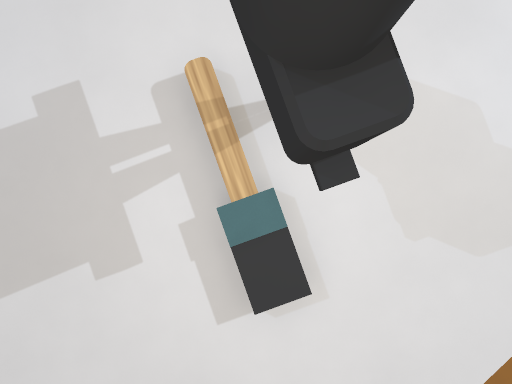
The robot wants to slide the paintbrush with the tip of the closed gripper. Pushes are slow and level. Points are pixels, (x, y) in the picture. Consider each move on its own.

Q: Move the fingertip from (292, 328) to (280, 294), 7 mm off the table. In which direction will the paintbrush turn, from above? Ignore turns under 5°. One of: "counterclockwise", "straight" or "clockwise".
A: straight

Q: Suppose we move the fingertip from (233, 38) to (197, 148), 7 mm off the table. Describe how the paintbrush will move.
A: It slides, and turns counterclockwise by about 20° (seen from above).

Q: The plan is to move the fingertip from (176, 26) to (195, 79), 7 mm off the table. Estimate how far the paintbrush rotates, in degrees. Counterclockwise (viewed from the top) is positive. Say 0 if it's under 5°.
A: 0

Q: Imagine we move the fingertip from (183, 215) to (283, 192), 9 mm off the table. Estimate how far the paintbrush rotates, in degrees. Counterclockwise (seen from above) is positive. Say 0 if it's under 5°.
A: 19

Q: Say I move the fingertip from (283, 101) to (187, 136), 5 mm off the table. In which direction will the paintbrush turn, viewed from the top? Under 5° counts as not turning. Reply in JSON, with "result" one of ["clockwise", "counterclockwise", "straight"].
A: {"result": "counterclockwise"}
